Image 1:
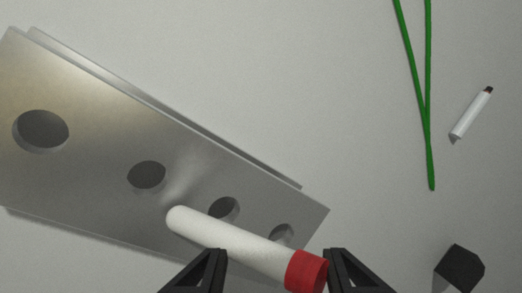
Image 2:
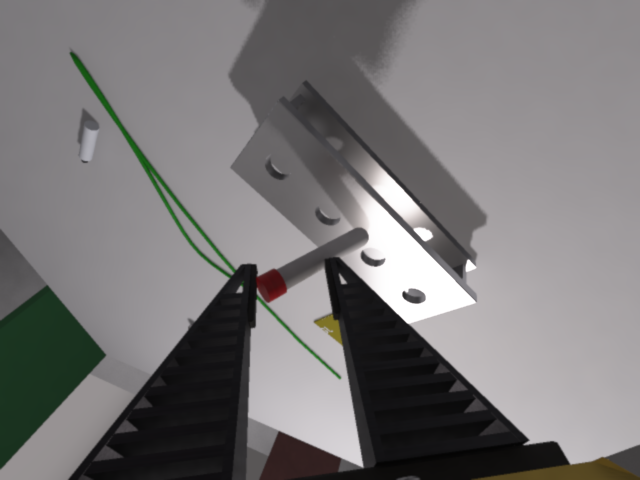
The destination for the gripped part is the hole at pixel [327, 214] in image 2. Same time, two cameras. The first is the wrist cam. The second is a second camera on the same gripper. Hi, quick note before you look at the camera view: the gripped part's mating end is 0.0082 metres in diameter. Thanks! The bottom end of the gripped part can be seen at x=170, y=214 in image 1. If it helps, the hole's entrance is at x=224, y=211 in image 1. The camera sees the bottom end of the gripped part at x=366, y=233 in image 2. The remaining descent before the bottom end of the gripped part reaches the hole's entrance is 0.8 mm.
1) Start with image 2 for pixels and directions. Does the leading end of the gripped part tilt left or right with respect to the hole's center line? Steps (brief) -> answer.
Leading end at x=366, y=233
30 mm back along its center line: x=308, y=265
If it were straight, that would be at x=346, y=285
The difference has a component of 42.9 px left
At about 2.78 px/mm, that's 42.9 / 2.78 = 15.4 mm
Its back end leans asin(15.4 / 30) = 31° that way, so its leading end points right
Final answer: right
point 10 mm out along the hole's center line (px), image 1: x=234, y=227
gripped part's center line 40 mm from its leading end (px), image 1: x=283, y=264
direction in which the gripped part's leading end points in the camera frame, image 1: [-0.84, -0.19, 0.52]
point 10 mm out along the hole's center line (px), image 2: x=319, y=228
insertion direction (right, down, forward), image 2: [0.33, -0.62, 0.71]
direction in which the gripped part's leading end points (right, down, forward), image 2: [0.78, -0.40, 0.47]
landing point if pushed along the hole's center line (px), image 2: x=366, y=232
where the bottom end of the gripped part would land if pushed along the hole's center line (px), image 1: x=170, y=213
